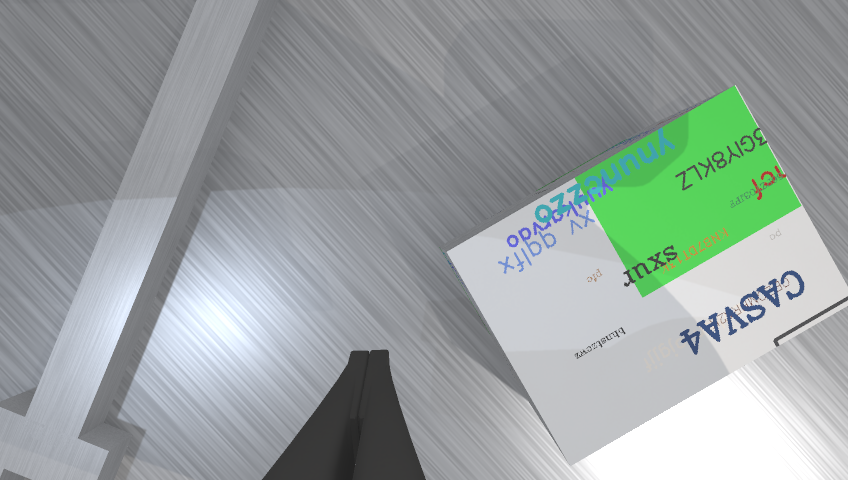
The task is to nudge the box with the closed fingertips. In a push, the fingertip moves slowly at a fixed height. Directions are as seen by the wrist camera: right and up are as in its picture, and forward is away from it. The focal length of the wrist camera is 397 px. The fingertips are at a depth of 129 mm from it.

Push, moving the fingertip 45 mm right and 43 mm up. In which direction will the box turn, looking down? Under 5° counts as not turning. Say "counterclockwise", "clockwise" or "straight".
clockwise
